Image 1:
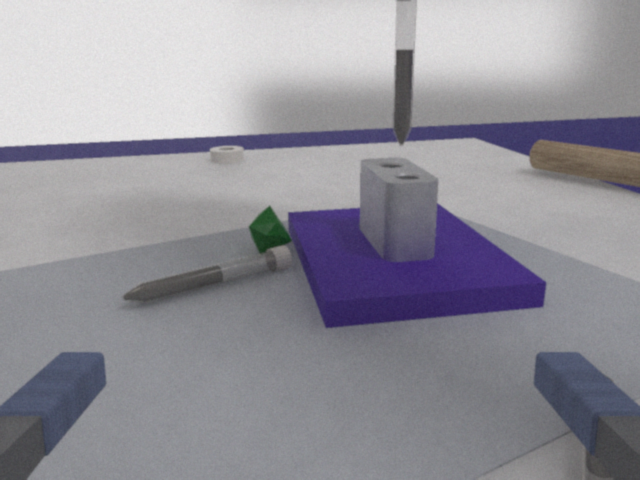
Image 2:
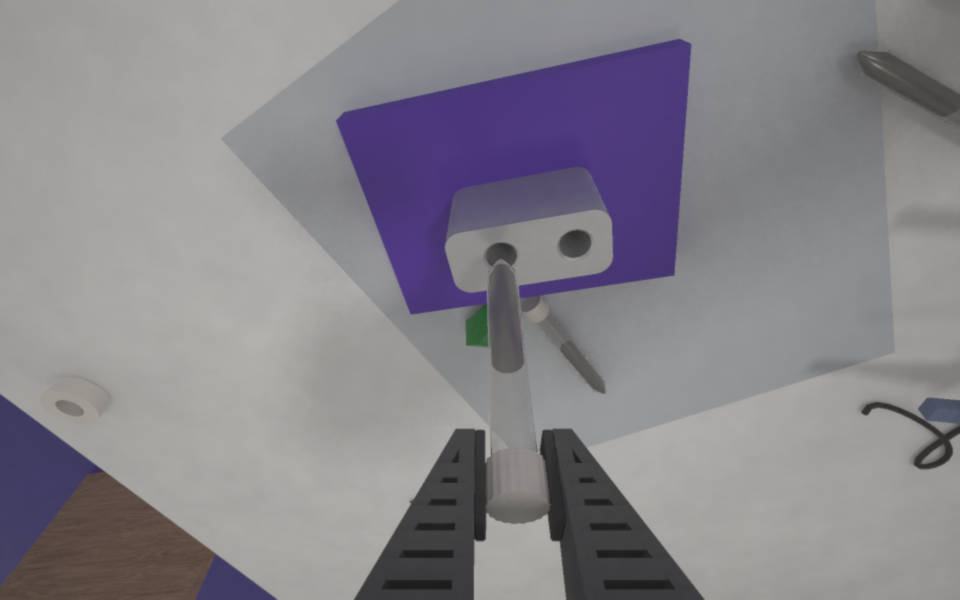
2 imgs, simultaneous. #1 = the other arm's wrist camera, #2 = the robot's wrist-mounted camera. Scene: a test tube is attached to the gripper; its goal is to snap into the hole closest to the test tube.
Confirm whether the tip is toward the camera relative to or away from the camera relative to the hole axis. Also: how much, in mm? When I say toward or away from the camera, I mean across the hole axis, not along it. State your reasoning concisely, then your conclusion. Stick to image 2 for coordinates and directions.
Image 2: tip at [500, 261], hole at [501, 257]
Image 1: tip at [401, 145], hole at [391, 165]
Let g be the gap along the axis, d the offset away from image 2's camera, and s the offset to the right in image 2
s ≈ -0.3 mm
In image 2 it looks 1.5 mm out along the axis: 0.53 g + 0.85 d = 1.5
In image 1 it looks 11.0 mm out along the axis: 0.98 g - 0.03 d - 0.2 s = 11.0
Solving: g = 11.0 mm, d = -5.1 mm
=> 5.1 mm toward
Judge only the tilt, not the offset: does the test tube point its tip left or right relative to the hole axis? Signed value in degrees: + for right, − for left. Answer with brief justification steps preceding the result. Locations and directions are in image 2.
Tip at [500, 261]
50 mm back along its center line: [507, 363]
If it were straight, that would be at [504, 363]
The difference has a component of 3.6 px right
At about 3.74 px/mm, that's 3.6 / 3.74 = 1.0 mm
Its rear end leans asin(1.0 / 50) = 1° that way, so its tip points left
=> -1
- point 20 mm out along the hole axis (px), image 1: [392, 128]
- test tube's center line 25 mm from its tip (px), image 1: [402, 98]
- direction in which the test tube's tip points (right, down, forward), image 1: [0.01, 0.94, 0.35]
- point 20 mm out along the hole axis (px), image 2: [502, 288]
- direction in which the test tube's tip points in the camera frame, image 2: [0.00, -0.61, 0.79]
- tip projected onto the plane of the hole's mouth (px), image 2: [500, 246]
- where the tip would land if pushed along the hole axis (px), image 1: [400, 164]
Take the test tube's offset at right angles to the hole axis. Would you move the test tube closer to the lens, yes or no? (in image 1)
Yes
